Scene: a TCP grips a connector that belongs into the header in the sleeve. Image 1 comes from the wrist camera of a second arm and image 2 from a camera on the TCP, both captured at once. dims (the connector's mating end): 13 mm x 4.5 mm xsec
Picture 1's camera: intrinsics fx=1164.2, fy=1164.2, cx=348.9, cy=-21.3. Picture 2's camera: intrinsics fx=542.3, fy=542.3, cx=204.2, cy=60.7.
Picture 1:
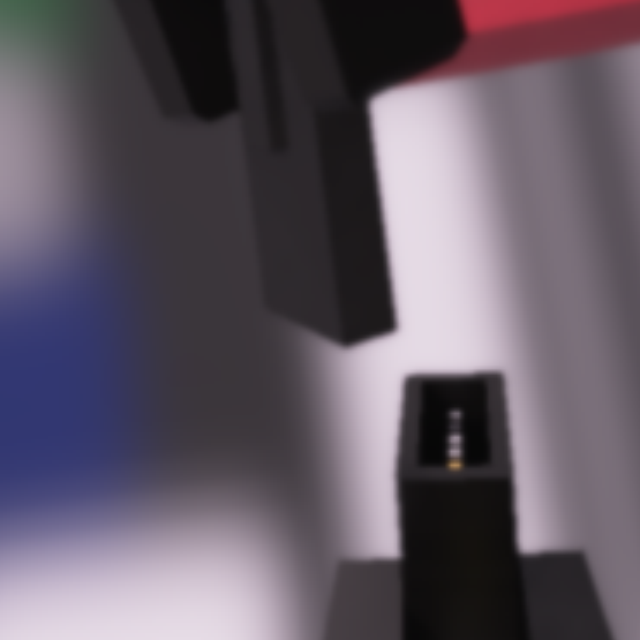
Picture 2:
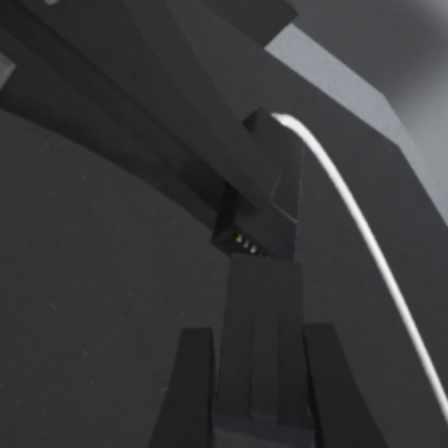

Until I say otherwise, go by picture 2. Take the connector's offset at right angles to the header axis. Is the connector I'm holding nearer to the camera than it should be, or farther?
It's nearer than it should be.
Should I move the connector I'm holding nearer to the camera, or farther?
I should move it farther.
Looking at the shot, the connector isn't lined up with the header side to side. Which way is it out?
Right
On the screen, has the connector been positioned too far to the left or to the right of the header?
It has been positioned too far to the right.
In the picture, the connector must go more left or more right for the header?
More left
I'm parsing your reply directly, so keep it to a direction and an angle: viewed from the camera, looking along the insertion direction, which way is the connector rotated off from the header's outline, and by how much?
counterclockwise 34°
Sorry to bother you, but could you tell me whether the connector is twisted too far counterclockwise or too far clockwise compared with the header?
Counterclockwise
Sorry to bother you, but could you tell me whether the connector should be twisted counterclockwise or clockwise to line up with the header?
Clockwise
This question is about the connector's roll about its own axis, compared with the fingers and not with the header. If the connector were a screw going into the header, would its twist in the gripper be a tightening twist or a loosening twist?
It would be a tightening twist of 10 degrees.
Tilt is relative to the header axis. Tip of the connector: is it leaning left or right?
Left.
